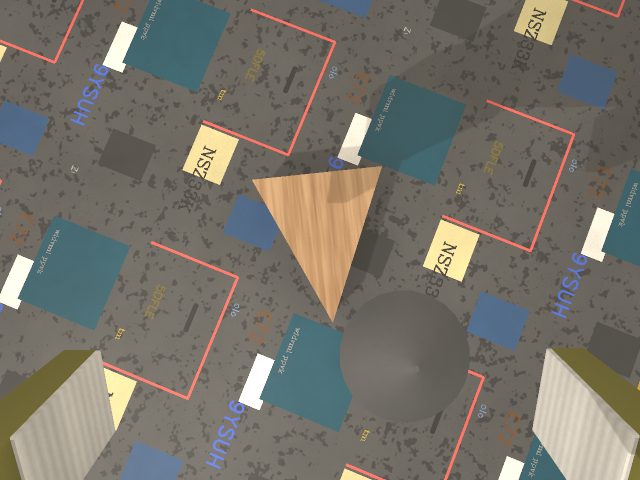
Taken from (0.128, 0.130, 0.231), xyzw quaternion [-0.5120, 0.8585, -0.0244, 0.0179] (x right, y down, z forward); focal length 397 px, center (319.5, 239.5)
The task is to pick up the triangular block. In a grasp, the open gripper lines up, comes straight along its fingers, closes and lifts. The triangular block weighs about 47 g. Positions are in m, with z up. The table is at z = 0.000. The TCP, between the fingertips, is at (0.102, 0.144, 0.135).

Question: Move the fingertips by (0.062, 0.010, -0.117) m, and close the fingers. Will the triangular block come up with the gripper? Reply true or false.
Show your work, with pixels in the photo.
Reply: Open fingertips: (157, 228) and (345, 227)
Their height above the table: 0.018 m
Way in: a finger hits the triangular block at (350, 257).
Answer: false

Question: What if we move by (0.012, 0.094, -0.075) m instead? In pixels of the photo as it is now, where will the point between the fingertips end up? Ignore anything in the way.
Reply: (112, 415)

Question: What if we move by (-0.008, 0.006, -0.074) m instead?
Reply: (320, 358)

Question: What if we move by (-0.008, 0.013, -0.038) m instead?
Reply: (298, 394)

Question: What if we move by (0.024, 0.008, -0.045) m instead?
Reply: (271, 299)

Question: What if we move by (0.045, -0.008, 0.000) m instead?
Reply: (264, 208)

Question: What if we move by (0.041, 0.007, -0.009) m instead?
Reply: (227, 254)
